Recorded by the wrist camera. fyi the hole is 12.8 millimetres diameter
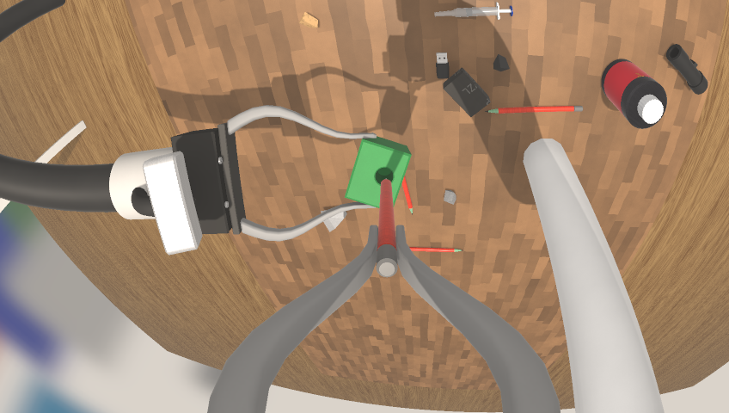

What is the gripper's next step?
It's lined up and straight, so push it straight in.
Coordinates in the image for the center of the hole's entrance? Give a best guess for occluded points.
(384, 176)
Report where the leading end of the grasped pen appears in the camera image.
(386, 178)
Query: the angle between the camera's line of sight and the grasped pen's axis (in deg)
13
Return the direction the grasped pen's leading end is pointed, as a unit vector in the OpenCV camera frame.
[0.06, -0.30, 0.95]
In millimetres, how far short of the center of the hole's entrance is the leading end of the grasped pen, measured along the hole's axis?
Can't tell exactly when looking along the axis: roughly 0 to 22 mm. A look from the side would settle it.
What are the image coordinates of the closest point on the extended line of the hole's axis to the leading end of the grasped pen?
(384, 177)
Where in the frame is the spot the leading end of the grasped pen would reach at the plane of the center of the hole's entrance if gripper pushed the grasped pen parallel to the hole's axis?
(386, 177)
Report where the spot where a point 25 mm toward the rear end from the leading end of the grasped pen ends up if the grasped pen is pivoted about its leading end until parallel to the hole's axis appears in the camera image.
(386, 187)
